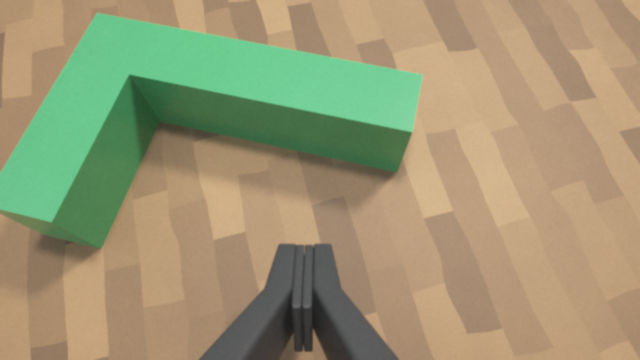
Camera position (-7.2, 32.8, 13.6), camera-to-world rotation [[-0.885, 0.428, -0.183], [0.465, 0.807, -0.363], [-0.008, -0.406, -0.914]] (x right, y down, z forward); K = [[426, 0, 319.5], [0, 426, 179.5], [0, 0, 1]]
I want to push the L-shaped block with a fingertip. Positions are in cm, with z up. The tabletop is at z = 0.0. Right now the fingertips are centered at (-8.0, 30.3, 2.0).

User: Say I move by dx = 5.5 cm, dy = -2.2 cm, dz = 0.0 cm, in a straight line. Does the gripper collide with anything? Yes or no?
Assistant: No

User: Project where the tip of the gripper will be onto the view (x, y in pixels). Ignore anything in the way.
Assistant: (87, 289)

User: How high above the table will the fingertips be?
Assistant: 2.0 cm

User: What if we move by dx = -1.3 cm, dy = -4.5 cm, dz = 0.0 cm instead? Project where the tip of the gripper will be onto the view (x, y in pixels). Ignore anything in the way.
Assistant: (277, 121)

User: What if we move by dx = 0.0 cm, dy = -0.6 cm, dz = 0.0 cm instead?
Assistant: (295, 246)

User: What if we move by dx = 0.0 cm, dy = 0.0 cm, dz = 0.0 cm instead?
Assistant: (306, 265)
